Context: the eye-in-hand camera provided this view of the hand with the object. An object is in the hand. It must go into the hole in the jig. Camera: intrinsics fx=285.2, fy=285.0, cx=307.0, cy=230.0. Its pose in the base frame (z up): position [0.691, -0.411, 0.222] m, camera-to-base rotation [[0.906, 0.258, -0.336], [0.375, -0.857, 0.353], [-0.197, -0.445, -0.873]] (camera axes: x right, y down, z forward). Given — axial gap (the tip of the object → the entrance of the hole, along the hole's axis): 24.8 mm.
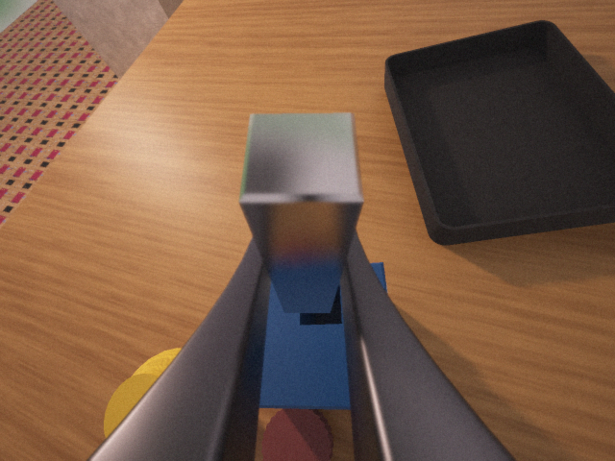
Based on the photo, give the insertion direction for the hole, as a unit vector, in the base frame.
[0.00, 0.00, -1.00]
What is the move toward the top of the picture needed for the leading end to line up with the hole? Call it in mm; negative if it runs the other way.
+0.5
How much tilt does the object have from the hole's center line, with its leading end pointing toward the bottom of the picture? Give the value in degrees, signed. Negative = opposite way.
+0.2
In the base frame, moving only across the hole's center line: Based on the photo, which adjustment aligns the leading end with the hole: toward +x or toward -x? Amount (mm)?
1.0 mm +x
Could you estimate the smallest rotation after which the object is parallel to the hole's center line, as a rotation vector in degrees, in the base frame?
[4, -10, 0]
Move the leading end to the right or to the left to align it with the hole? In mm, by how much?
1.3 mm right
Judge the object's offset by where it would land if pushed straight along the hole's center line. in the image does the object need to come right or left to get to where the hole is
right
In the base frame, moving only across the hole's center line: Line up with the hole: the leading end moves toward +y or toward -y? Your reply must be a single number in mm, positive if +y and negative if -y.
+1.0
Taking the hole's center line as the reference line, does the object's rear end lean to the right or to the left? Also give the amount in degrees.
10.8 deg right
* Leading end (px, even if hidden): (307, 290)
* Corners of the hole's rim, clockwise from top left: (300, 284), (339, 281), (341, 323), (299, 325)
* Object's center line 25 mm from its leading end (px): (306, 270)
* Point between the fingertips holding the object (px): (305, 229)
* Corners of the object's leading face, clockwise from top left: (288, 271), (326, 271), (328, 311), (286, 311)
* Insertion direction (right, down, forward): [0.20, 0.45, 0.87]
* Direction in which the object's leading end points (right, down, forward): [0.01, 0.46, 0.89]
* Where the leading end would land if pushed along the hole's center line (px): (317, 304)
